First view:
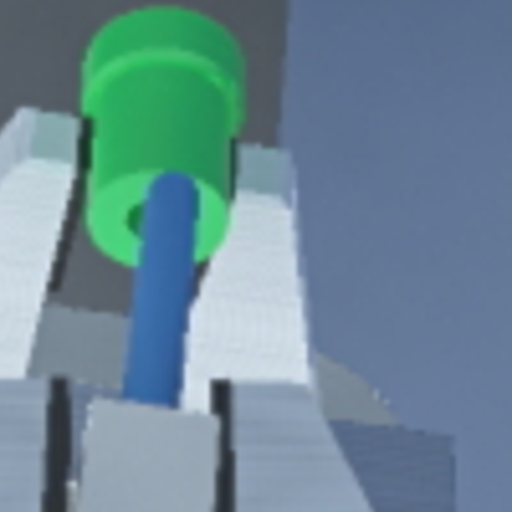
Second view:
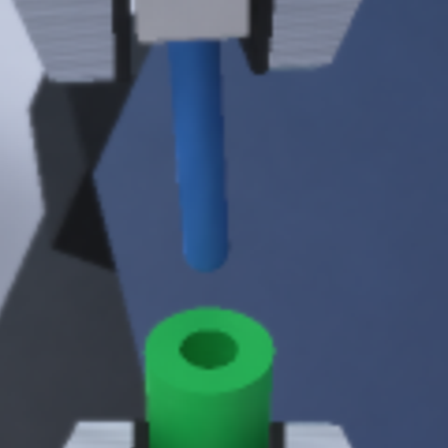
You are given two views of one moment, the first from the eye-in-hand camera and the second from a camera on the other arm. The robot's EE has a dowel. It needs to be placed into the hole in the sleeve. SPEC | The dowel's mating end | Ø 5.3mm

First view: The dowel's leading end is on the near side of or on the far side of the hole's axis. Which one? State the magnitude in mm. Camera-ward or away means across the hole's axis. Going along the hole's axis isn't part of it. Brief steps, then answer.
The first view: tip at [174, 179], hole at [158, 221]
The second view: tip at [207, 267], hole at [209, 349]
Let g be the gap along the axis, d the offset away from the first view's camera, and s the offset to the right in the first view
s ≈ 1.5 mm
In the first view it looks -4.1 mm out along the axis: 0.72 g + 0.69 d = -4.1
In the second view it looks 9.6 mm out along the axis: 0.75 g - 0.65 d + 0.11 s = 9.6
Solving: g = 3.9 mm, d = -10.0 mm
Answer: near side, 10.0 mm
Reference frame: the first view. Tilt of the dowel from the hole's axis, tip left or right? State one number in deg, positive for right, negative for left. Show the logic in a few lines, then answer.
Tip at [174, 179]
30 mm back along its center line: [148, 428]
If it were straight, that would be at [166, 429]
The difference has a component of 17.9 px left
At about 11.74 px/mm, that's 17.9 / 11.74 = 1.5 mm
Its tail end leans asin(1.5 / 30) = 3° that way, so its tip points right
Answer: 3
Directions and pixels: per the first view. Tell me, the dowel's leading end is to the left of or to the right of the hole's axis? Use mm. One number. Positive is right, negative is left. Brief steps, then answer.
Tip at [174, 179], hole at [158, 221]
Gap along the axis ≈ 3.9 mm
Pushed straight in, it lands at [175, 151]
Its miss has a component of 14.6 px right
Scale that way ≈ 9.99 px/mm
Offset = 14.6 / 9.99 = 1.5 mm
Answer: 1.5
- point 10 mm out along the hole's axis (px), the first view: [155, 295]
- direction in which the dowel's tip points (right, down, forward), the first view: [0.08, -0.77, 0.63]
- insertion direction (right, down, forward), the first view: [0.03, -0.78, 0.63]
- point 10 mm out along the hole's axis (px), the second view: [209, 279]
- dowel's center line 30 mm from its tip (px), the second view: [192, 28]
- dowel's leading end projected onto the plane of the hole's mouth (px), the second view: [207, 293]
